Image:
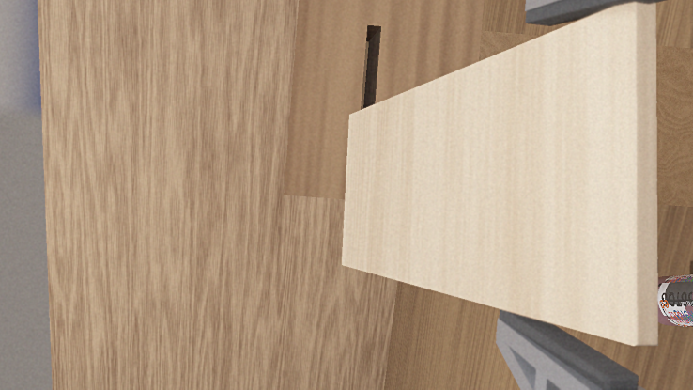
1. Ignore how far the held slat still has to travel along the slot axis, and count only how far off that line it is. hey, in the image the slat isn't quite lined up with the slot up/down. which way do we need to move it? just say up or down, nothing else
up

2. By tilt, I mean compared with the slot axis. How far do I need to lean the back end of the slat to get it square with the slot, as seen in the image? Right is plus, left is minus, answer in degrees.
-15°

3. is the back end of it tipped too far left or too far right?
right

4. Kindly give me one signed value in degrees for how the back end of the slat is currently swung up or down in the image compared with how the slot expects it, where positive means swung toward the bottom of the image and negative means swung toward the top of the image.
-8°

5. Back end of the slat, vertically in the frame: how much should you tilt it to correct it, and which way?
8°, down

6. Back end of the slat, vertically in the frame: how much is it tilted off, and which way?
8°, up

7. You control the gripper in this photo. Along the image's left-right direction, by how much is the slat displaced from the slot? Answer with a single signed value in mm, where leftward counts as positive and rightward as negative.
+6.6 mm

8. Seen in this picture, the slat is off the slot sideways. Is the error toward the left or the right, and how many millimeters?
Toward the left, 6.6 mm
